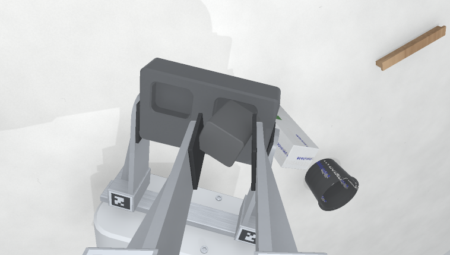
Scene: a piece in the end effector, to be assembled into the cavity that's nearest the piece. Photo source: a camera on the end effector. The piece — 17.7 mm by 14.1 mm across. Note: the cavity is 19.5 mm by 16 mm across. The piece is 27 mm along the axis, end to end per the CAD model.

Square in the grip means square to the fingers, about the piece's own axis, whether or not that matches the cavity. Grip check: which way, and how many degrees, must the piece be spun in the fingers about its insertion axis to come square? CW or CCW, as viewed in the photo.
CCW 27°

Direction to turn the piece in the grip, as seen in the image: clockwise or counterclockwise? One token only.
counterclockwise

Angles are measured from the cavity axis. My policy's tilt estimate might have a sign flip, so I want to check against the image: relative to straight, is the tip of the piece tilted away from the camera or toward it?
The tip is tilted away from the camera.

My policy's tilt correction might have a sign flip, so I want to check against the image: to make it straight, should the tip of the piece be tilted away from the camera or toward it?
The tip should be tilted toward the camera.

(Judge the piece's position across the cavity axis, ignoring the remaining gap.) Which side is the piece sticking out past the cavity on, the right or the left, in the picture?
right

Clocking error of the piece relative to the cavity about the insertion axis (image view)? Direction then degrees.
CW 15 deg

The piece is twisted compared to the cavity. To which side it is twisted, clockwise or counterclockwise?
Clockwise

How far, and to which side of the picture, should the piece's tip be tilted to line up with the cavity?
11° to the left

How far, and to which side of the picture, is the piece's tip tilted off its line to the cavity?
11° to the right

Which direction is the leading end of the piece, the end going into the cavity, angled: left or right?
right
